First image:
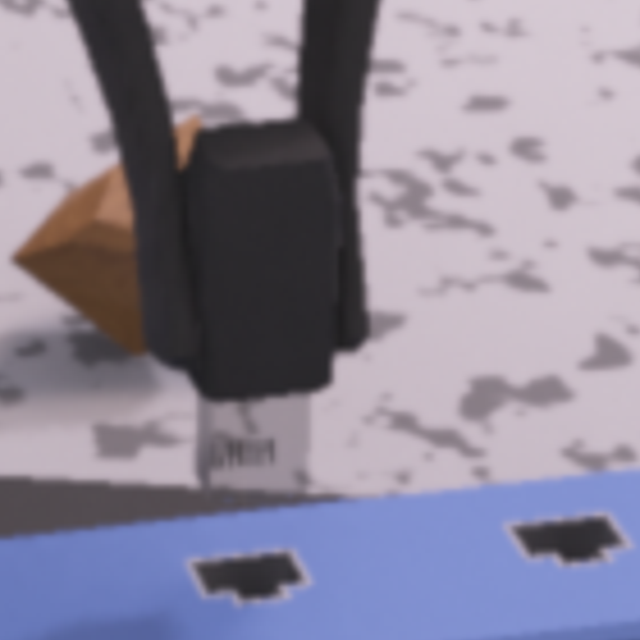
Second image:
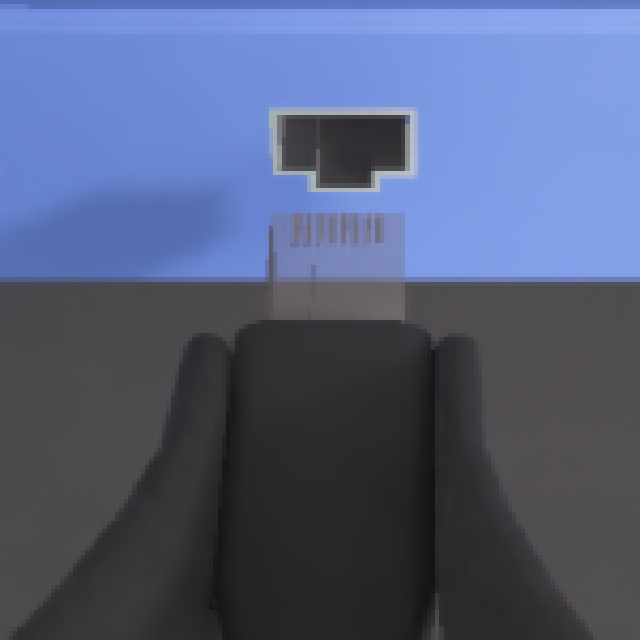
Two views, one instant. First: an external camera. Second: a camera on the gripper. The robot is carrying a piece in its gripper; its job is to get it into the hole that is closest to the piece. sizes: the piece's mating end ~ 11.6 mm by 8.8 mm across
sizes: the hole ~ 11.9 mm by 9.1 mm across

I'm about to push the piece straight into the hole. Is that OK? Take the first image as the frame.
Yes. It's lined up and straight, so guide it straight in.
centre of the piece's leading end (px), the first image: (251, 484)
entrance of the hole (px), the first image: (248, 572)
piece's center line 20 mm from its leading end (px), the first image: (255, 334)
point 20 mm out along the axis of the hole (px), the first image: (252, 425)
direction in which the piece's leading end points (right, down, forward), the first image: [0.04, 0.91, 0.41]
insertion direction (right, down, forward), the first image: [0.04, 0.91, 0.41]
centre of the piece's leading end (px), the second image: (339, 237)
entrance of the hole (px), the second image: (343, 143)
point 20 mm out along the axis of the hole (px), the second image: (337, 305)
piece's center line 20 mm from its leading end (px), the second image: (332, 416)
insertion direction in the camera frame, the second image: [0.01, -0.76, 0.66]
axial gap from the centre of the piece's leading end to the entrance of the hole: 12.0 mm
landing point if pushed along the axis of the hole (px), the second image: (343, 143)
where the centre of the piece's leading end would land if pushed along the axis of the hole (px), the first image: (248, 572)
